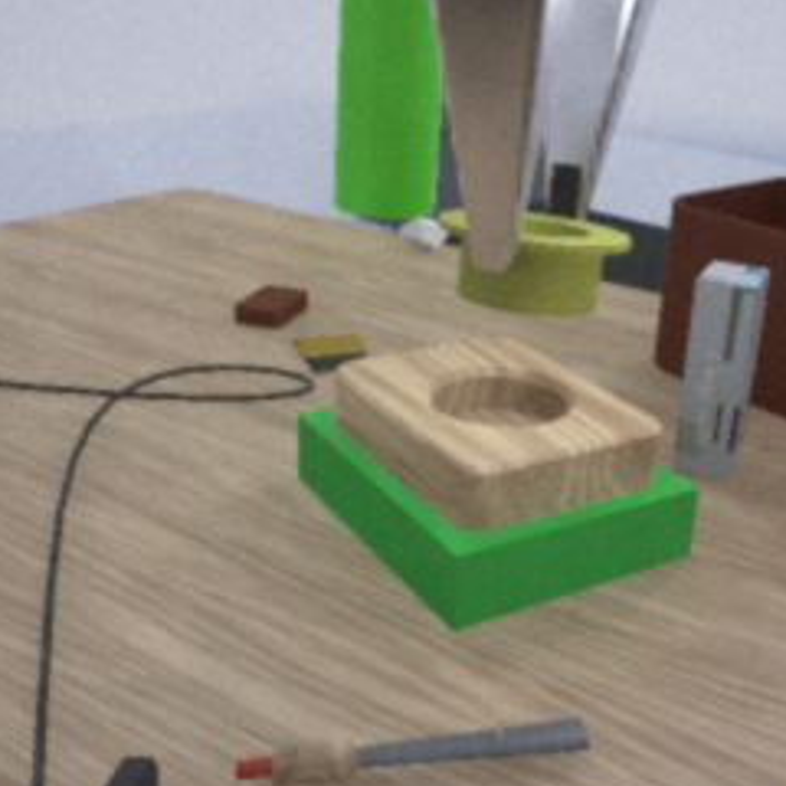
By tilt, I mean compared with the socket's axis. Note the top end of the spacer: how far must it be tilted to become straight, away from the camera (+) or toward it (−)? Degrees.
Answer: -6°

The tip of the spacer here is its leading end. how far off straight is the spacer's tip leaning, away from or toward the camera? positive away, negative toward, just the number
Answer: -6°

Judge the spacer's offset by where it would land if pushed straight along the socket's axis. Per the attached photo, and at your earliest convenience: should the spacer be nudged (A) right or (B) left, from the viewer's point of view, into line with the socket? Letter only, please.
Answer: B

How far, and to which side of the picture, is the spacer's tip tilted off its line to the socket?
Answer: 3° to the left
